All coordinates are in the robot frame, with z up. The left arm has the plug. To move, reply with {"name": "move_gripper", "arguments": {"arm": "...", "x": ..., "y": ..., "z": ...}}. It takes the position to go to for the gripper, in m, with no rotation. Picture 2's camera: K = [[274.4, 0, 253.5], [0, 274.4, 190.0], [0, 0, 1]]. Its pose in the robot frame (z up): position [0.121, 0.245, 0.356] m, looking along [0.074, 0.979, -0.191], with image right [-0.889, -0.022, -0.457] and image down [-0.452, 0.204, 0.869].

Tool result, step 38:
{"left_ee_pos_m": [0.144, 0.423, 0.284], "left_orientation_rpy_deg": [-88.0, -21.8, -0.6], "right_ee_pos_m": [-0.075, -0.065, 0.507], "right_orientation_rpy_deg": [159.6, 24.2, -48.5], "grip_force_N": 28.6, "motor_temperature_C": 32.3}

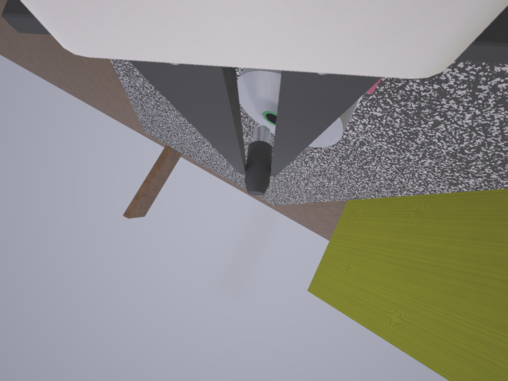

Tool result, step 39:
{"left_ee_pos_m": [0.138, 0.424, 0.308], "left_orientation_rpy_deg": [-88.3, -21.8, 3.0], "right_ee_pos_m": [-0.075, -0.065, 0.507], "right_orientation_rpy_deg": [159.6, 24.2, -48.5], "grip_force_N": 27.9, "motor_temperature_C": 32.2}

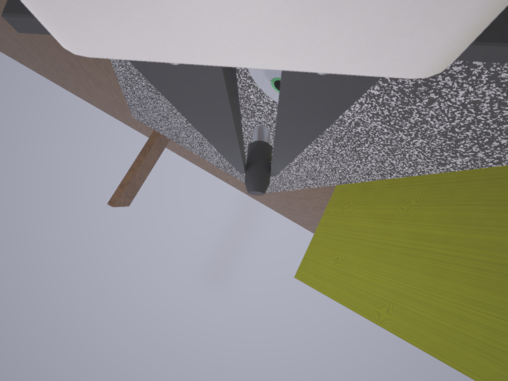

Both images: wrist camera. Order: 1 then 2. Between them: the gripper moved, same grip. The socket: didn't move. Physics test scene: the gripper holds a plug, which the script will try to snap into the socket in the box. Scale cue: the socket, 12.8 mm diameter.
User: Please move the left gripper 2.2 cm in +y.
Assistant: {"name": "move_gripper", "arguments": {"arm": "left", "x": 0.138, "y": 0.446, "z": 0.308}}
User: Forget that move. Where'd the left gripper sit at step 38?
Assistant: [0.144, 0.423, 0.284]
